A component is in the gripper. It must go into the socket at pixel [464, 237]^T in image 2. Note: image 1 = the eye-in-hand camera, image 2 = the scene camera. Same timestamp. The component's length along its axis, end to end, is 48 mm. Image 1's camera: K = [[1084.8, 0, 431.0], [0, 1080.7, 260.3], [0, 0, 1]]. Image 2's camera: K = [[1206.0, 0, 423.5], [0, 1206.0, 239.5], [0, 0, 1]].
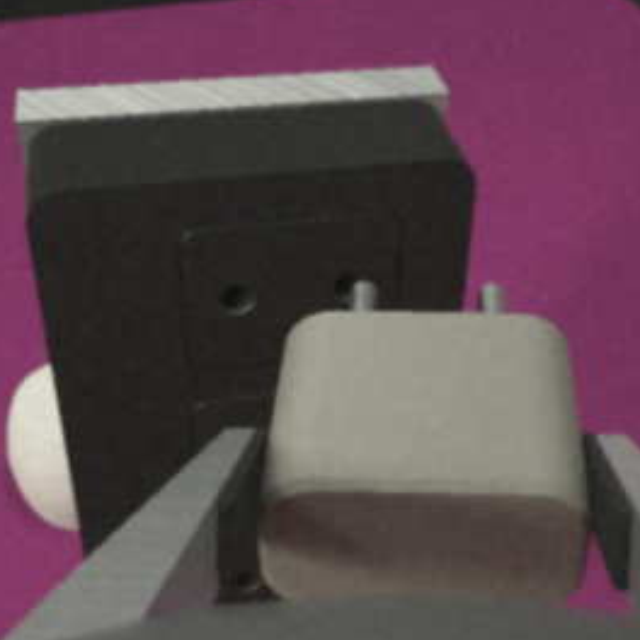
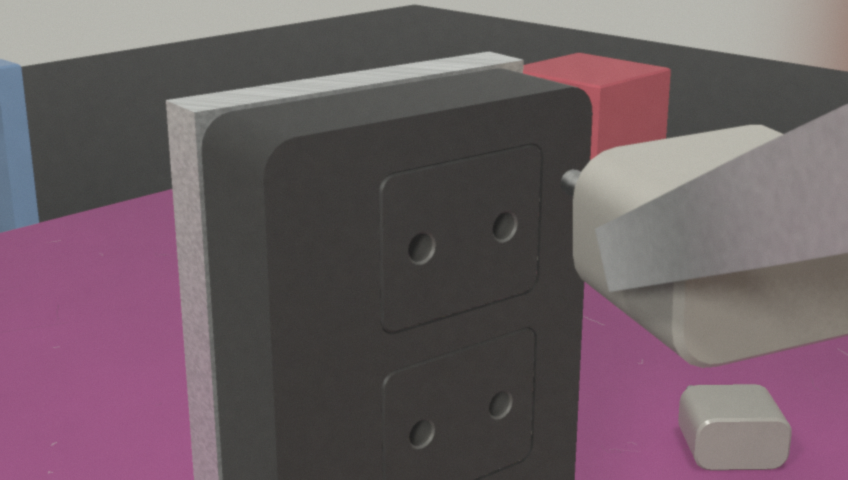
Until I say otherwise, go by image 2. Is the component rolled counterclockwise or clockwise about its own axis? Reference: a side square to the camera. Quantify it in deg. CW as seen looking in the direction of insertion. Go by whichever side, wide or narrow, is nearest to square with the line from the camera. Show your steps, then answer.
Across its leading end, its midline runs from (621, 184) to (621, 160)
Square to the camera, that would run from (615, 183) to (627, 161)
So it's rolled about 35° counterclockwise
Answer: 35° counterclockwise
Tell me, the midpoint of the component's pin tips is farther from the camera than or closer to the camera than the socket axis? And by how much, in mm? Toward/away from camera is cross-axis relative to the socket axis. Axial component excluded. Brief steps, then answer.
Image 2: leading end at (621, 172), socket at (464, 237)
Image 1: leading end at (428, 292), socket at (293, 293)
Let g be the gap along the axis, d the offset away from image 2's camera, and s the offset downward in image 2
s ≈ -20.0 mm
In image 2 it looks 19.9 mm out along the axis: 0.68 g + 0.73 d + 0.05 s = 19.9
In image 1 it looks 19.0 mm across the axis (right is positive): 0.78 d - 0.62 s = 19.0
Solving: g = 21.7 mm, d = 8.5 mm
Answer: 8.5 mm farther
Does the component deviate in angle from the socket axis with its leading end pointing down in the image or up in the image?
up
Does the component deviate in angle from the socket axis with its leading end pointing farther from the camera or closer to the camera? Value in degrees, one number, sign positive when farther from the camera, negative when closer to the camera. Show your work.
If it were straight, the component would be seen about 49° from end-on
It's seen about 34° from end-on
Its rear end leans 49 - 34 = 15° closer to the camera, so its leading end points farther from the camera
Answer: 15
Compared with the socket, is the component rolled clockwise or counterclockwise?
counterclockwise
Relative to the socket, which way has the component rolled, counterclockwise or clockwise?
counterclockwise
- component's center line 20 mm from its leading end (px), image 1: (426, 384)
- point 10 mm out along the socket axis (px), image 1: (305, 330)
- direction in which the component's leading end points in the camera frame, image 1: [0.01, -0.59, 0.81]
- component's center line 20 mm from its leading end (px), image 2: (685, 209)
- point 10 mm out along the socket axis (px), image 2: (500, 252)
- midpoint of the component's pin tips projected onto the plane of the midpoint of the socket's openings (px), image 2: (534, 145)
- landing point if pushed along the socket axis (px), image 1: (391, 213)
